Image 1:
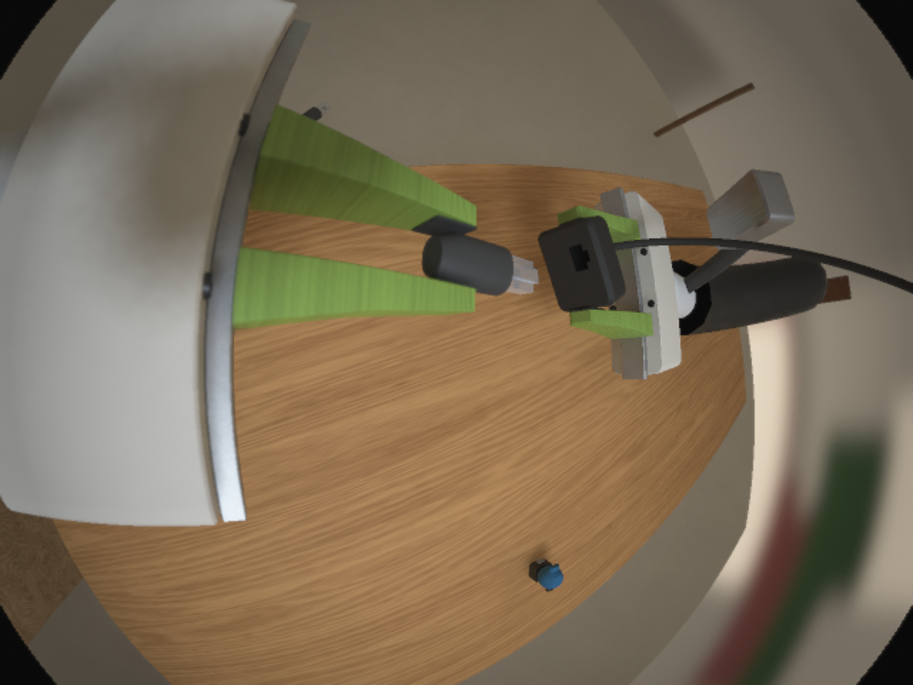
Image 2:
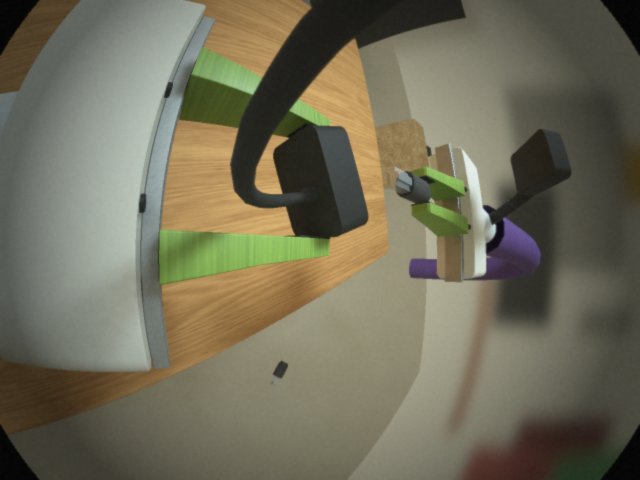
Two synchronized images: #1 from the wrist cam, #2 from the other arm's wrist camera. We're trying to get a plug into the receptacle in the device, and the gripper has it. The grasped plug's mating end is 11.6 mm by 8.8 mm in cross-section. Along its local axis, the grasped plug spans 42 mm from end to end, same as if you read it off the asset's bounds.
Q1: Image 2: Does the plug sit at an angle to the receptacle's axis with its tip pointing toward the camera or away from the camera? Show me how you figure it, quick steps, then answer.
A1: Tip at (390, 176)
30 mm back along its center line: (416, 190)
If it were straight, that would be at (413, 172)
The difference has a component of 1.0 px toward the camera
At about 1.3 px/mm, that's 1.0 / 1.3 = 0.8 mm
Its back end leans asin(0.8 / 30) = 2° that way, so its tip points away from the camera
Final answer: Away

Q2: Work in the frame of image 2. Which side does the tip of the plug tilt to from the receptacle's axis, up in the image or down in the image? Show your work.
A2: Tip at (390, 176)
30 mm back along its center line: (416, 190)
If it were straight, that would be at (413, 172)
The difference has a component of 17.7 px down in the image
At about 1.49 px/mm, that's 17.7 / 1.49 = 11.9 mm
Its back end leans asin(11.9 / 30) = 23° that way, so its tip points up in the image
Final answer: Up

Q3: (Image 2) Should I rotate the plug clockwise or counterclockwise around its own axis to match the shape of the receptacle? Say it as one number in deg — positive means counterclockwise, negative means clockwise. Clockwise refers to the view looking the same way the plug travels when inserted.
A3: +4
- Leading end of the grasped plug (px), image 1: (527, 278)
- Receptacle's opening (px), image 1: (578, 258)
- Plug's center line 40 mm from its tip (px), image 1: (438, 257)
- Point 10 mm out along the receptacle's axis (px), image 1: (568, 262)
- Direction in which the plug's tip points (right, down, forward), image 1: [0.79, 0.03, 0.61]
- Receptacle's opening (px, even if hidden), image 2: (343, 187)
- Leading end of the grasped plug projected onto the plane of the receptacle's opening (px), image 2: (342, 187)
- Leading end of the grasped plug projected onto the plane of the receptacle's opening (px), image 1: (577, 258)

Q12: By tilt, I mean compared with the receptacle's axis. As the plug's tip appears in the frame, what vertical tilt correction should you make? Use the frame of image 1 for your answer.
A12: Tip tilted up

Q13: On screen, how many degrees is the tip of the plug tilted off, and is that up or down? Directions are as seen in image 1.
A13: 23°, down
